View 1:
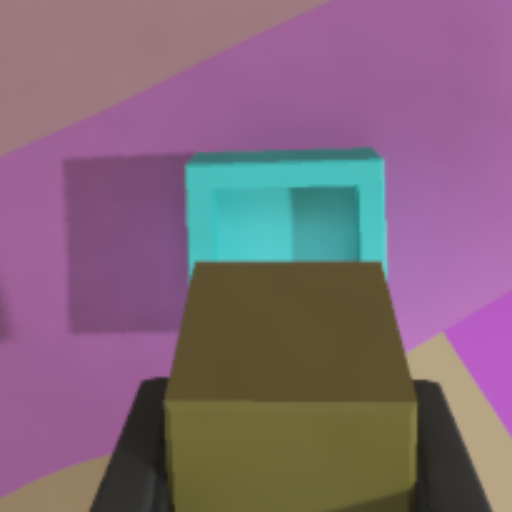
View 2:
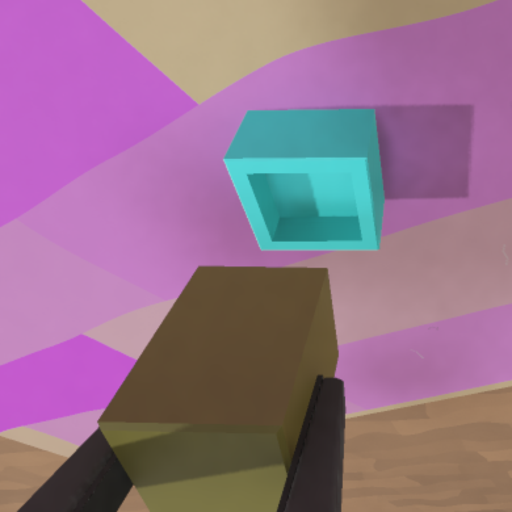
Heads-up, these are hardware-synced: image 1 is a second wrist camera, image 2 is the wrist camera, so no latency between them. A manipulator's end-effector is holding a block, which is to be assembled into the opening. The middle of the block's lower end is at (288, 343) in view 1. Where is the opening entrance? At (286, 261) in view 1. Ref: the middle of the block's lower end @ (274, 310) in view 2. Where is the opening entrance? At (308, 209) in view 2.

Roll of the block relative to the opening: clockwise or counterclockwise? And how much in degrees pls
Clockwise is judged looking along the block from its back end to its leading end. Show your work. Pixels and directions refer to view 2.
Across its leading end, its midline runs from (218, 309) to (330, 311)
Matched to the opening, that would run from (218, 310) to (330, 310)
So it's rolled about 1° clockwise
Answer: 1 deg clockwise
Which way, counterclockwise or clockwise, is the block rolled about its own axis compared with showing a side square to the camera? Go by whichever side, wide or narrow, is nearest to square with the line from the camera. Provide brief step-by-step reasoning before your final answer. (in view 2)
Across its leading end, its midline runs from (218, 309) to (330, 311)
Square to the camera, that would run from (218, 292) to (328, 327)
So it's rolled about 24° counterclockwise
Answer: counterclockwise
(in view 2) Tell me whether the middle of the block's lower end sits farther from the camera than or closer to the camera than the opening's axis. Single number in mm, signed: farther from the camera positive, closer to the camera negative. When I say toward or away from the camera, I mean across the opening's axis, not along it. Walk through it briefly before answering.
View 2: leading end at (274, 310), opening at (308, 209)
View 1: leading end at (288, 343), opening at (286, 261)
Let g be the gap along the axis, d the offset away from view 2's camera, and s the offset to the right in view 2
s ≈ -1.2 mm
In view 2 it looks 17.9 mm out along the axis: 0.74 g + 0.67 d + 0.01 s = 17.9
In view 1 it looks 9.0 mm out along the axis: 0.22 g - 0.92 d - 0.32 s = 9.0
Solving: g = 26.9 mm, d = -2.9 mm
Answer: -2.9
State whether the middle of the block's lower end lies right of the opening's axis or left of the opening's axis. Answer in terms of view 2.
left
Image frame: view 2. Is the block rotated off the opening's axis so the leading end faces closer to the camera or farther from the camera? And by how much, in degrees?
12 deg farther
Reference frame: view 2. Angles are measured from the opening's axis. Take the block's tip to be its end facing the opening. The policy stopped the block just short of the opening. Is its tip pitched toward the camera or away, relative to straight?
Its tip is pitched away from the camera.
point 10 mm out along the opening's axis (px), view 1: (286, 278)
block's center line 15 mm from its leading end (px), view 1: (289, 425)
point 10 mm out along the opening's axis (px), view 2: (298, 245)
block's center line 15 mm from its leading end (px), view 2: (243, 389)
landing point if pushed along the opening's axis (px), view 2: (305, 199)
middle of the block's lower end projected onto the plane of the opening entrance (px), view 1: (288, 283)
